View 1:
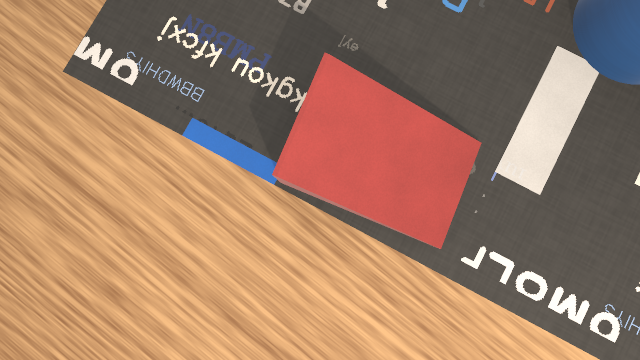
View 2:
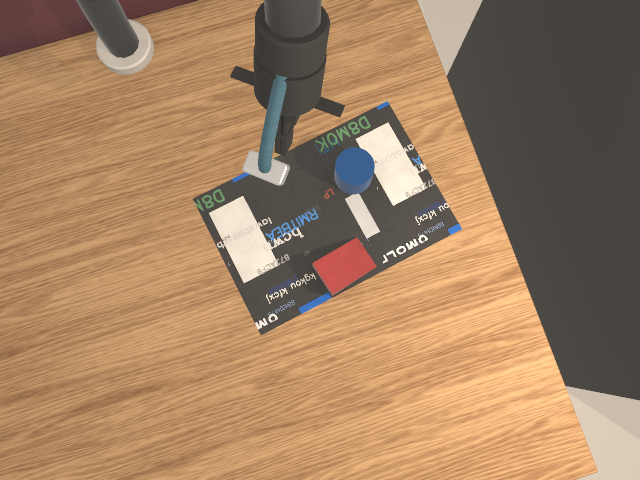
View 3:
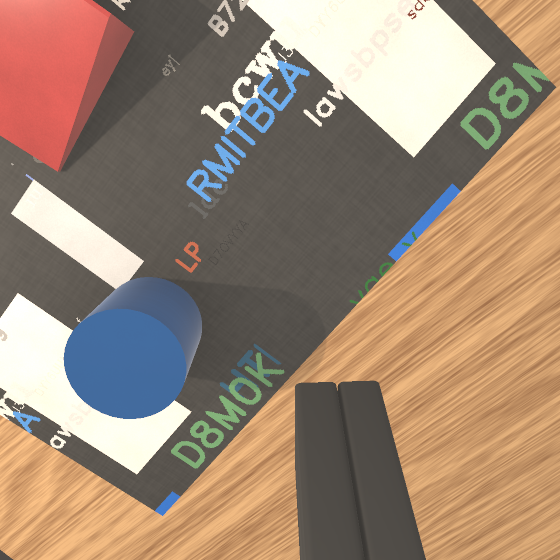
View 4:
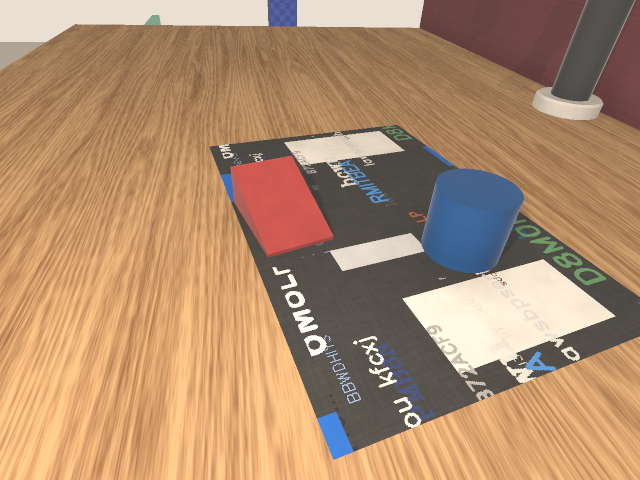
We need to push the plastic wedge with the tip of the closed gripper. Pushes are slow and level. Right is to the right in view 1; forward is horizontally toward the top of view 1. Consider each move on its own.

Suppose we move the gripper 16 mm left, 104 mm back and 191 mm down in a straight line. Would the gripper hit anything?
Yes.

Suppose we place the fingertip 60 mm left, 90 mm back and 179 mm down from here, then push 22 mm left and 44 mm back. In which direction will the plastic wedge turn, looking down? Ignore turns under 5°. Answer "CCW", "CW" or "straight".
CCW

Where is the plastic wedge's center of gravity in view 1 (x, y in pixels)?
(360, 150)

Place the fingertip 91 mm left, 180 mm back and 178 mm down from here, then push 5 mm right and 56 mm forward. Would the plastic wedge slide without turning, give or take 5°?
No.

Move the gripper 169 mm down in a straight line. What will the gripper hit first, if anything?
Nothing

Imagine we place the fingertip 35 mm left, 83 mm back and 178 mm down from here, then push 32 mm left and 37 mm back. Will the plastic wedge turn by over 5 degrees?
Yes.

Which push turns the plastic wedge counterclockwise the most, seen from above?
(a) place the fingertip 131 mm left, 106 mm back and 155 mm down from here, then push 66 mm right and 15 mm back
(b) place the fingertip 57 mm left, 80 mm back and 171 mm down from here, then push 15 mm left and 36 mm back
(b)

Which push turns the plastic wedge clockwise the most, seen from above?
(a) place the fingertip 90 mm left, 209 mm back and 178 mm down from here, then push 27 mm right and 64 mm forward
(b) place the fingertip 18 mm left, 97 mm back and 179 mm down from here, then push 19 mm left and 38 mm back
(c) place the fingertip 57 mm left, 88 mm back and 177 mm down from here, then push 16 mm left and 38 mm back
(b)

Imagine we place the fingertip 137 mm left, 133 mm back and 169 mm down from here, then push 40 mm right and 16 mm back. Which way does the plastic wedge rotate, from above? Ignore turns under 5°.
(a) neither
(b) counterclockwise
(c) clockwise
b
